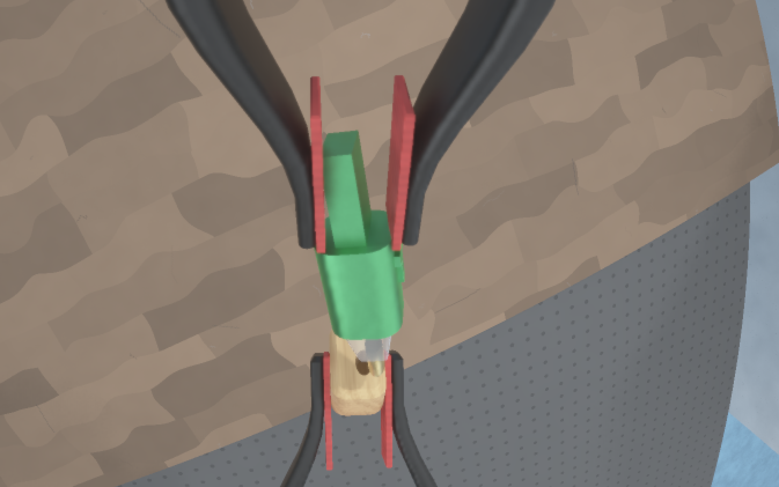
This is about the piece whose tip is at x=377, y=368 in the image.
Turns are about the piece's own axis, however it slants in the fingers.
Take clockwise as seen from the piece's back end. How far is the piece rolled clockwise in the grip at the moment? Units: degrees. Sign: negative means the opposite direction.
+10
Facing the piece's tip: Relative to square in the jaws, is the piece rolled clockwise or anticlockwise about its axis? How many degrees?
10° anticlockwise
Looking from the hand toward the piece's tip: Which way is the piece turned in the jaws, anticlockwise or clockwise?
Clockwise
